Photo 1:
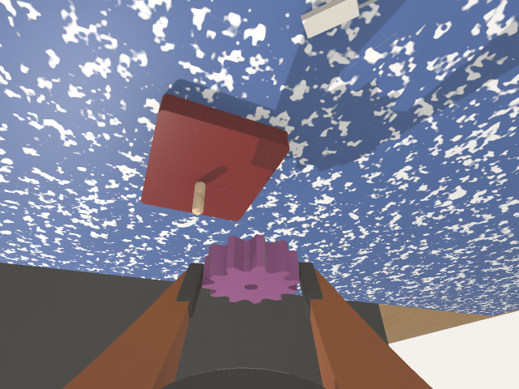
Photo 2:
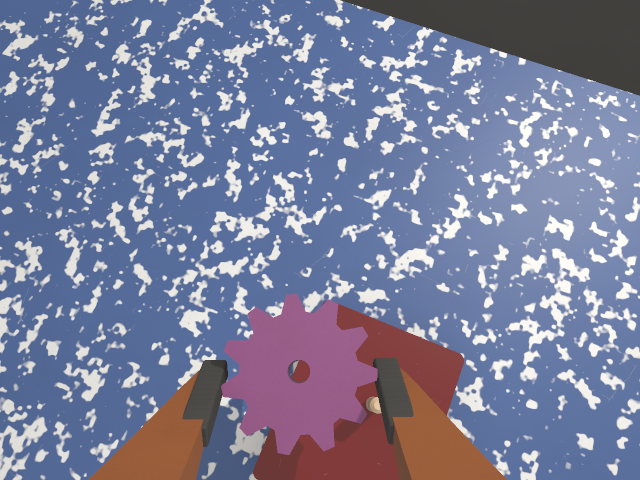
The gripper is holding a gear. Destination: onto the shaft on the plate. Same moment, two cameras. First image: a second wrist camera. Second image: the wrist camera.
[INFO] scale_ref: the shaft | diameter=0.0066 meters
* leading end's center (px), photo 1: (251, 257)
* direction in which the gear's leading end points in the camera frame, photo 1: [-0.01, -0.79, 0.62]
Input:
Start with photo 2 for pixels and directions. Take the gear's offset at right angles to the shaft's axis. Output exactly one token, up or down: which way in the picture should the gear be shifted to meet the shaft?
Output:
down
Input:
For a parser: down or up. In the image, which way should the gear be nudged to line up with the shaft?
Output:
down
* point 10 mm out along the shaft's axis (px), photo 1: (195, 228)
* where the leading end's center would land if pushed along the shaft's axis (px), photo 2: (302, 373)
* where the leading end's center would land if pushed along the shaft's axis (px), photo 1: (251, 223)
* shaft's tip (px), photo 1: (197, 213)
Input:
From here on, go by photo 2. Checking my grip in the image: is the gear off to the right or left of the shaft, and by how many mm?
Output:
Left, 31.8 mm
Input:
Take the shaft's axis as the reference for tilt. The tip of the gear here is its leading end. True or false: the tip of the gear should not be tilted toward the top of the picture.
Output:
True
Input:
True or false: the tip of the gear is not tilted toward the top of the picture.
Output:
False
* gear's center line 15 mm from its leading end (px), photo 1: (251, 282)
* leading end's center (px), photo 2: (300, 371)
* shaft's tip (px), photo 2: (378, 405)
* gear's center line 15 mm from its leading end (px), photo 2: (299, 371)
